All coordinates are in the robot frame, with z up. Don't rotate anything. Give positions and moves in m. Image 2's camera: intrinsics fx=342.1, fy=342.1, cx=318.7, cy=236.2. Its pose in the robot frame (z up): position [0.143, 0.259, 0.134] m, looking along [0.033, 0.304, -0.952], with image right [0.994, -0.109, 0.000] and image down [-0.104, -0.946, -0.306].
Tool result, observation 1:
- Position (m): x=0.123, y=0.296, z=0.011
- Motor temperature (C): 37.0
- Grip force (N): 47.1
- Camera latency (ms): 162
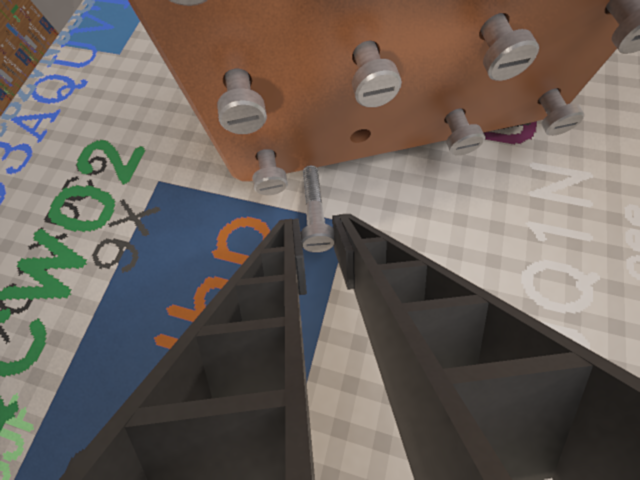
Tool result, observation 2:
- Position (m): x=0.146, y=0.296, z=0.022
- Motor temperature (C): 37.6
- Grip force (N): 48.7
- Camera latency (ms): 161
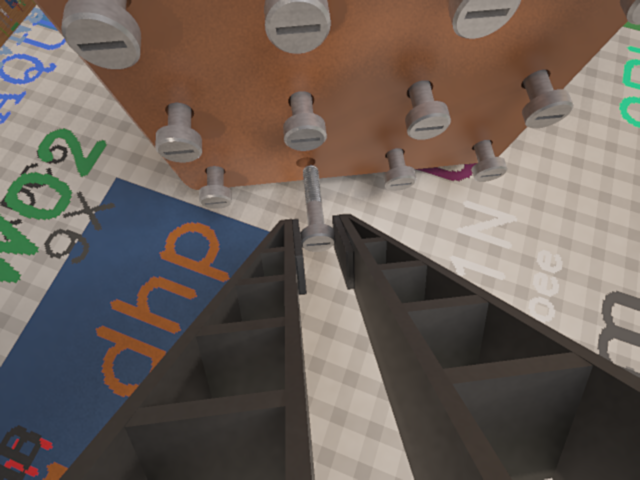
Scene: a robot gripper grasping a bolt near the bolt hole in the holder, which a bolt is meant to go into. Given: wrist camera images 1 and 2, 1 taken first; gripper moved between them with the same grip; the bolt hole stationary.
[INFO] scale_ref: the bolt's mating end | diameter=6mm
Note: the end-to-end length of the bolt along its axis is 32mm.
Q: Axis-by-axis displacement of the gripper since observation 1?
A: x=0.023, y=0.000, z=0.011
